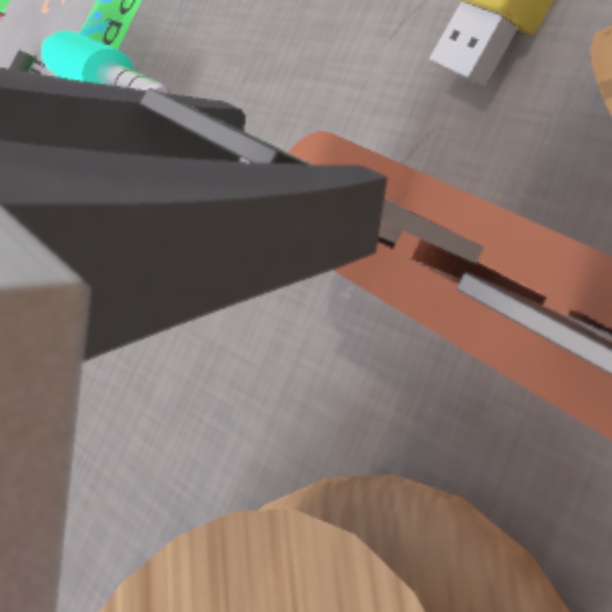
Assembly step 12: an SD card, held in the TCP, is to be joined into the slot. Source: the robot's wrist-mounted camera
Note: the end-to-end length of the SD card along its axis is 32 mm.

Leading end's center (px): [414, 222]
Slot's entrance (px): [473, 276]
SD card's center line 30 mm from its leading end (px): [219, 133]
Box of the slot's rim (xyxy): [410, 233, 546, 324]
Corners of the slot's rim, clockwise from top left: [422, 233], [546, 296], [532, 324], [410, 258]
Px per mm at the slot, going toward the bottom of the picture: 7.8
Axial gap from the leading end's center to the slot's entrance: 11.8 mm
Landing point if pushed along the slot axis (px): [477, 251]
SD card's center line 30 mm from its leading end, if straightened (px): [206, 126]
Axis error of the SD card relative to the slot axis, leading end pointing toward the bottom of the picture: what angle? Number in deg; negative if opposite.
-0.2
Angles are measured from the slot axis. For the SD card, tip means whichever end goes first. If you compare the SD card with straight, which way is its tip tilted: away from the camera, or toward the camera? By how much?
Away from the camera, 5.2 degrees
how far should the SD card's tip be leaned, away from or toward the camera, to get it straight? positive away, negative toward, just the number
-5.2°
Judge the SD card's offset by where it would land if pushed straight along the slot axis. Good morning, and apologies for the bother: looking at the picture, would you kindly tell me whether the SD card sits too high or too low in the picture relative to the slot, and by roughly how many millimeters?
Too high, by 3.1 mm
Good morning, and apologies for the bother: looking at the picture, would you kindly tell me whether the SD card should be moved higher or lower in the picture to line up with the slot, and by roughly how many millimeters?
Lower, by 3.1 mm
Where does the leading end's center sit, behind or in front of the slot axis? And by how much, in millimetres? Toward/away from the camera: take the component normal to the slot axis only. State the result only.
Behind, 1.4 mm
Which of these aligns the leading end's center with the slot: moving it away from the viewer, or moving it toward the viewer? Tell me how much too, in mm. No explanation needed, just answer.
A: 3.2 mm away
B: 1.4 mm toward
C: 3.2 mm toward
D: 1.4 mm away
B
